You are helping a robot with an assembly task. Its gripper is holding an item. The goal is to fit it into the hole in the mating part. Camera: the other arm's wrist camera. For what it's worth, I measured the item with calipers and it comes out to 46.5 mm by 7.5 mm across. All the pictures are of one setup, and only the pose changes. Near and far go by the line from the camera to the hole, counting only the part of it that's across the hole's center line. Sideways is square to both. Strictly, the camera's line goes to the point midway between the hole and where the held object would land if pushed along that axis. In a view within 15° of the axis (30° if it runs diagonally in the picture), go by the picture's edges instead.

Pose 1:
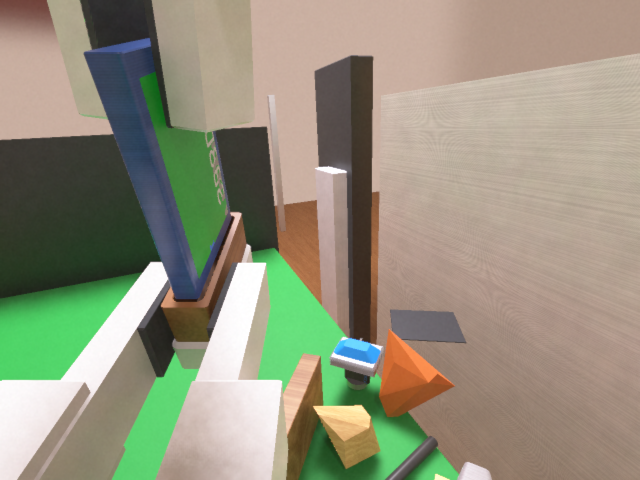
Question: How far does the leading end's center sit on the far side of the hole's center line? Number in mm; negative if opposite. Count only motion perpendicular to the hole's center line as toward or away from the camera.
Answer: -0.6
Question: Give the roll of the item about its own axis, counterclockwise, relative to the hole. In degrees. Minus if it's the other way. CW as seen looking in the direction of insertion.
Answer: 0
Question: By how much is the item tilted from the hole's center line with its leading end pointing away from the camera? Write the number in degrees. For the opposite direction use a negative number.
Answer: 0
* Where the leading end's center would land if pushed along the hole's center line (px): (207, 252)

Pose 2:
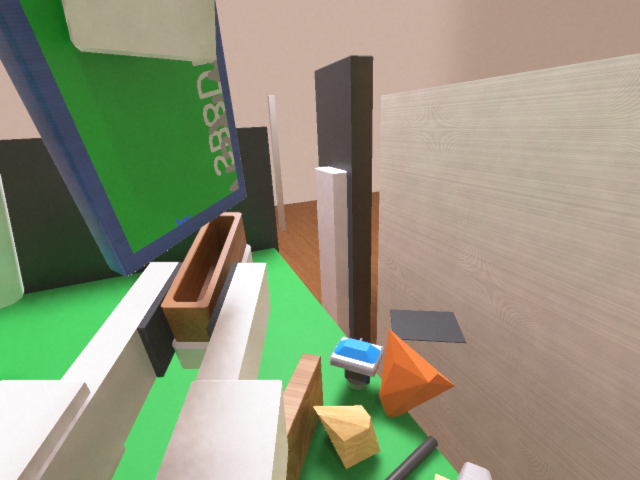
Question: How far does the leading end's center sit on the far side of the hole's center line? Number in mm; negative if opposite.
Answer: -10.8
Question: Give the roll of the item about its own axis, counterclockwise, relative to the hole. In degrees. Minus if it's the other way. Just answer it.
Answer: -29
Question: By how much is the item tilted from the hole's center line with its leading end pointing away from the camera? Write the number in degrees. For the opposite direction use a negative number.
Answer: 0
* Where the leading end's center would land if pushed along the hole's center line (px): (202, 272)

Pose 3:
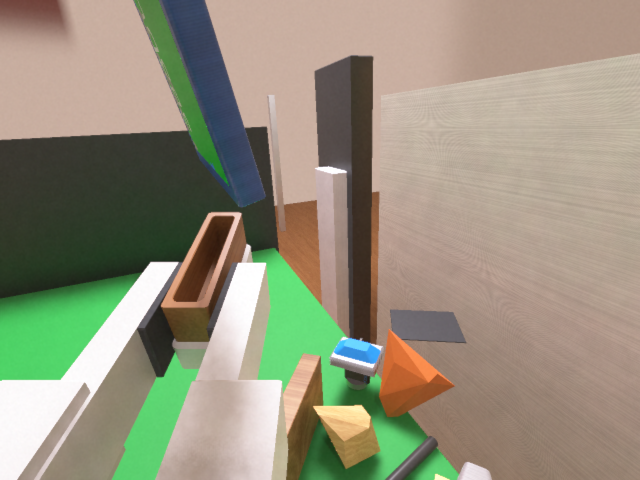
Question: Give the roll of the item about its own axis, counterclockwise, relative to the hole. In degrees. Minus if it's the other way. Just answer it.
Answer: 30
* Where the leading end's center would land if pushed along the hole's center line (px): (241, 251)

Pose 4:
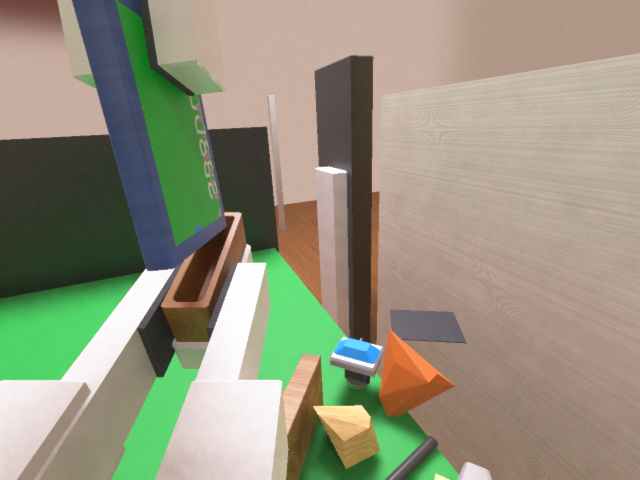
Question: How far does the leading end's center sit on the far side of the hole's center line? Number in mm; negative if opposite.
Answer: -8.3
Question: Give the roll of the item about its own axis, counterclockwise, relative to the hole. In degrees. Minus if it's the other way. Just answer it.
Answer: 0
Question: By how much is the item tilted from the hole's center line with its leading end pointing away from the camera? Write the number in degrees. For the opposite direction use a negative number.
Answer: -22
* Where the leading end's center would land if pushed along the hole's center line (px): (202, 267)

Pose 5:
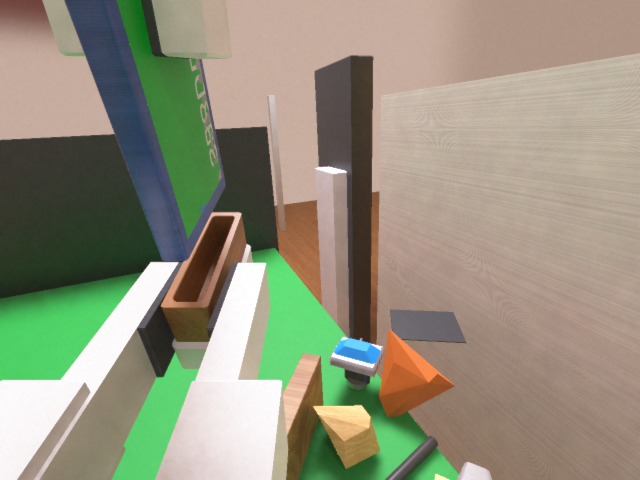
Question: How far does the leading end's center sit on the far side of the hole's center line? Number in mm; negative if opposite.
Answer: 0.0
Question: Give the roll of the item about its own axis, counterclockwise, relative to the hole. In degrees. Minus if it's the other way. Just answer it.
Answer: 0
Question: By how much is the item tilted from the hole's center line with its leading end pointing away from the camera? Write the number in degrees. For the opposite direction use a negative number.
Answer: 0
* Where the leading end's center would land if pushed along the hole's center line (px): (208, 251)

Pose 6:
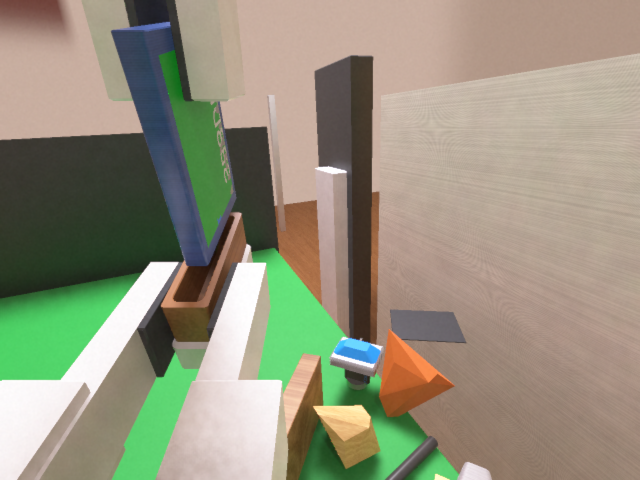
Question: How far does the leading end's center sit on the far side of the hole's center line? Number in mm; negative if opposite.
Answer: 10.7
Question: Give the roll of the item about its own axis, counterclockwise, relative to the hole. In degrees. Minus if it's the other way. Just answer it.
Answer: 0
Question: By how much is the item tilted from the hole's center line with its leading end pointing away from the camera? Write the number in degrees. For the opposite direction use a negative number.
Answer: 0
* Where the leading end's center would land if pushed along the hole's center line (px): (216, 233)
